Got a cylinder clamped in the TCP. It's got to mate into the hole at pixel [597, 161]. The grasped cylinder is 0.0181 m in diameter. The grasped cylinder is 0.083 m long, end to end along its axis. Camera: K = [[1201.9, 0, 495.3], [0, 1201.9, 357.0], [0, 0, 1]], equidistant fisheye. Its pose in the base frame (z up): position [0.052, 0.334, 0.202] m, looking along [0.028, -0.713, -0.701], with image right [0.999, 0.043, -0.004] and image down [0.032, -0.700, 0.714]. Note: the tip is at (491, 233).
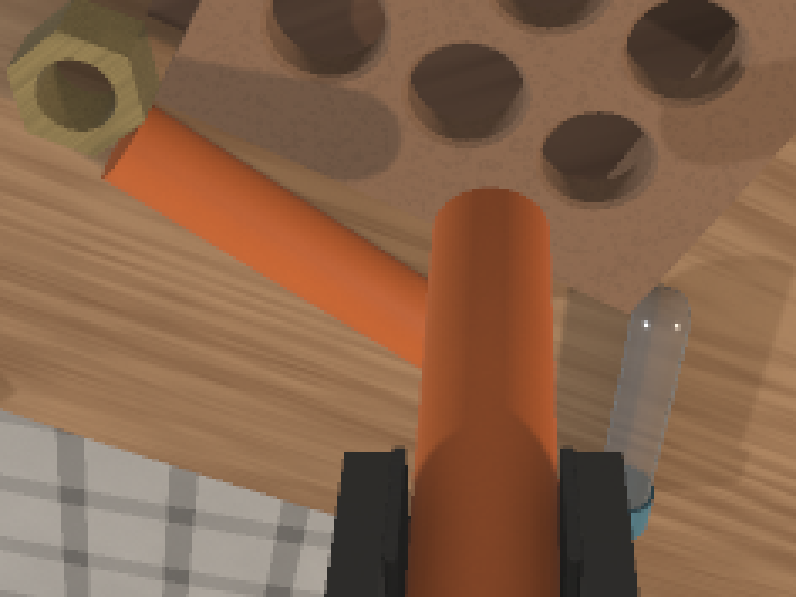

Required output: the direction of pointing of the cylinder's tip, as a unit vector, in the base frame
[0.01, 0.00, -1.00]

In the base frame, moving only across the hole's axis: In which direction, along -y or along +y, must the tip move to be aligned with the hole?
+y

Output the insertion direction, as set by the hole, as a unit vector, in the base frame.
[0.00, 0.00, -1.00]

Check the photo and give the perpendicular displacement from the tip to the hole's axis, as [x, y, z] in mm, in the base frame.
[17.3, 1.4, 0.0]
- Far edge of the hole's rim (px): (597, 205)
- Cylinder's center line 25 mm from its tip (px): (488, 349)
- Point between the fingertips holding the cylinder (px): (483, 497)
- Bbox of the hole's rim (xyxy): [540, 115, 653, 205]
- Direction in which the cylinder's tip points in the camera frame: [0.01, -0.72, 0.70]
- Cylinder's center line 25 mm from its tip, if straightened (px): (490, 349)
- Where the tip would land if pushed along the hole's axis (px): (491, 164)
